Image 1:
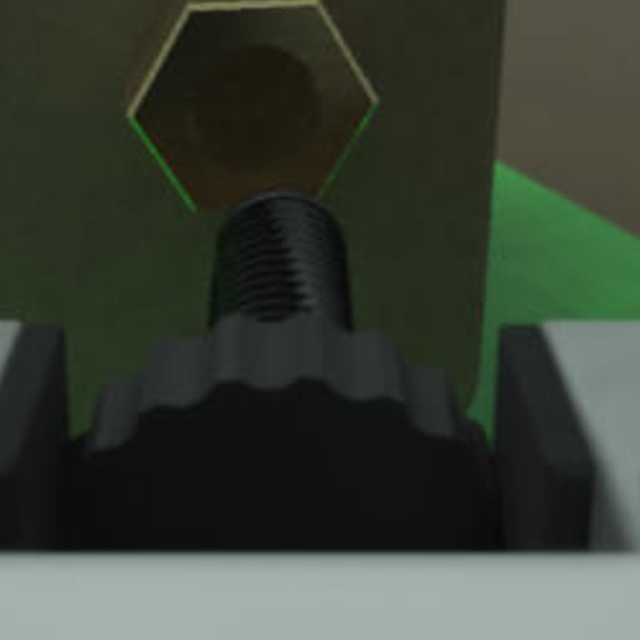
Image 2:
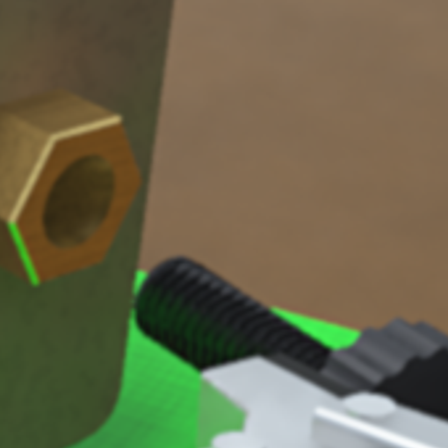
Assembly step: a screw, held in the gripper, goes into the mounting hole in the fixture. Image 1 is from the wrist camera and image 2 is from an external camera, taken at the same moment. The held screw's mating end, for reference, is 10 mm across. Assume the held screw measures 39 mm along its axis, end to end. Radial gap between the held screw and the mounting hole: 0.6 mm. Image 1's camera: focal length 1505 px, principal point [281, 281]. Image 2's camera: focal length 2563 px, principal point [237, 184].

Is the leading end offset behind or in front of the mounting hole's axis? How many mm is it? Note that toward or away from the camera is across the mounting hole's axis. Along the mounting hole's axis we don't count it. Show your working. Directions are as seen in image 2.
Image 2: leading end at [166, 295], mounting hole at [79, 202]
Image 1: leading end at [280, 247], mounting hole at [254, 110]
Let g be the gap along the axis, d the offset away from image 2's camera, and s the offset downward in image 2
s ≈ 4.6 mm
In image 2 it looks 12.9 mm out along the axis: 0.79 g + 0.61 d - 0.01 s = 12.9
In image 1 it looks -1.5 mm across the axis (right is positive): 0.65 d - 0.76 s = -1.5
Solving: g = 14.0 mm, d = 3.1 mm
Answer: 3.1 mm behind

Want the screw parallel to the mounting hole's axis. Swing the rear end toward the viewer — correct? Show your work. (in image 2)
If it were straight, the screw would be seen about 55° from end-on
It's seen about 48° from end-on
Its rear end leans 55 - 48 = 7° toward the viewer, so its leading end points away from the viewer
Answer: no

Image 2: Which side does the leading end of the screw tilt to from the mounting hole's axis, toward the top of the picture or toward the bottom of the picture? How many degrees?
4° up

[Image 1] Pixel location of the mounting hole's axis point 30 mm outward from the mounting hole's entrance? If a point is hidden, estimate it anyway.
[314, 281]

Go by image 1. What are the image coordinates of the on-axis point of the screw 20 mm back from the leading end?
[280, 387]

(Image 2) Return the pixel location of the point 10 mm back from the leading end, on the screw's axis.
[225, 335]

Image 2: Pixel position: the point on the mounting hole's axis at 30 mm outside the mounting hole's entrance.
[284, 308]

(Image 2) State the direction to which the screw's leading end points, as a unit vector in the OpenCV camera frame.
[-0.64, -0.38, 0.67]

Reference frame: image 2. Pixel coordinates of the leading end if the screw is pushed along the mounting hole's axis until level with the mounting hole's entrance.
[74, 246]

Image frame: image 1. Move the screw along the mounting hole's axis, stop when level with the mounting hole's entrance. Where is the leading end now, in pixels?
[256, 172]
